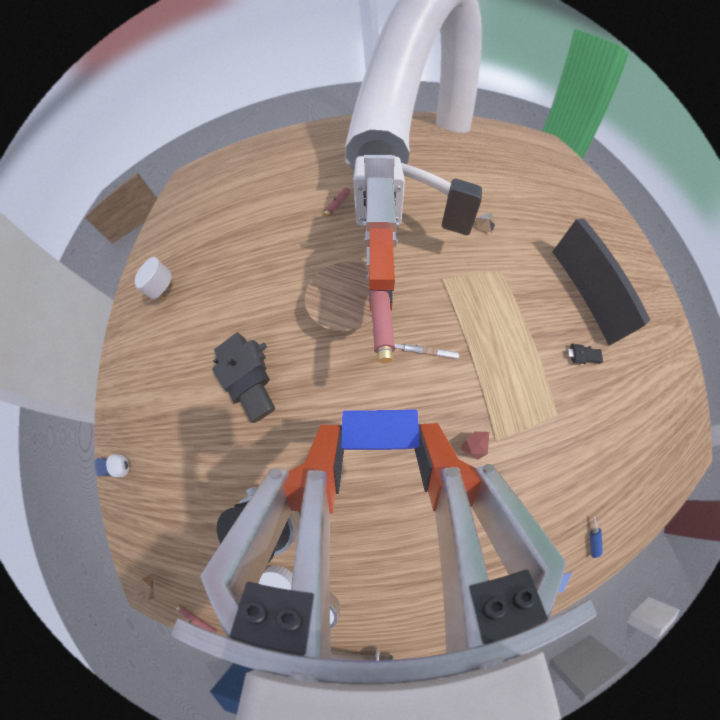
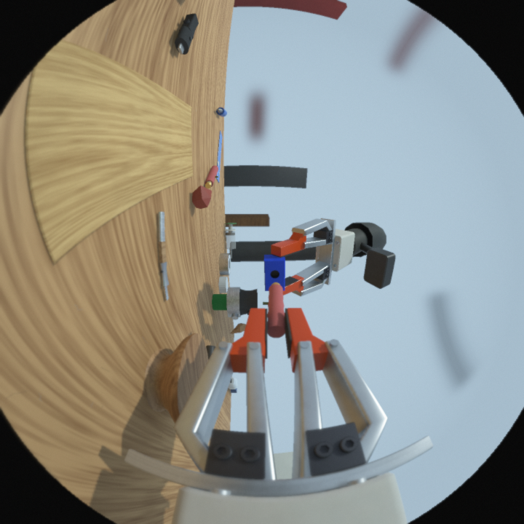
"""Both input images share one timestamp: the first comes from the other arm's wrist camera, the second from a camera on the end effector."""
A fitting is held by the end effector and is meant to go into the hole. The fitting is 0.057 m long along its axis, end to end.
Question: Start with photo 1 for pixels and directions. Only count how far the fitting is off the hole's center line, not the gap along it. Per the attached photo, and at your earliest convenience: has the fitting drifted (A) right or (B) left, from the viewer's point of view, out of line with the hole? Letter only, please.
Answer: A
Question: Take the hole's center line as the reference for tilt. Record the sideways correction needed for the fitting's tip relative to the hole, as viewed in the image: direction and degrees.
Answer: Left, 2°
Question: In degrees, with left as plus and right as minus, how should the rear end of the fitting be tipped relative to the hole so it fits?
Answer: -2°
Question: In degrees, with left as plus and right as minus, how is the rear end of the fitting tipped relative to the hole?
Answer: +2°
